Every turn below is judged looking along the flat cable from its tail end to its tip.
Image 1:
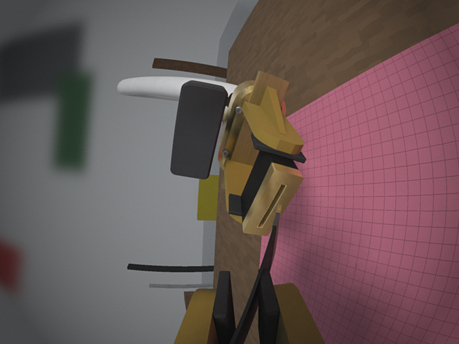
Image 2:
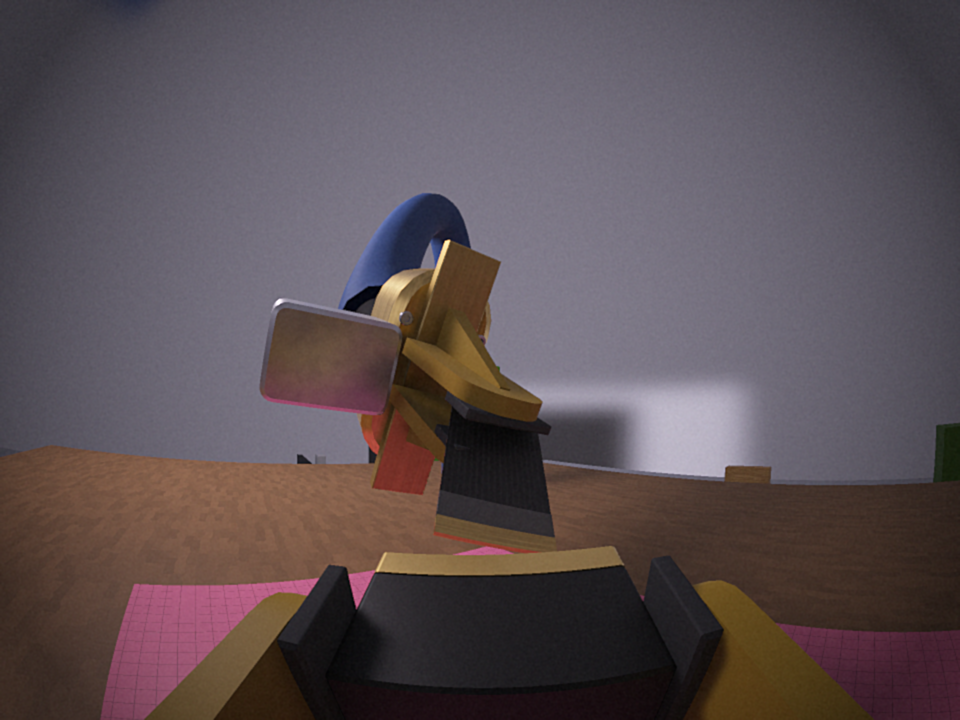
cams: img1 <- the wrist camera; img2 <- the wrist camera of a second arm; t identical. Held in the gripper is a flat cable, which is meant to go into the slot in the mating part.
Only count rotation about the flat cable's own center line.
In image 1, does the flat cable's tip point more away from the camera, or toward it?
Away
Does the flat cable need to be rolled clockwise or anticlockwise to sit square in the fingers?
Anticlockwise
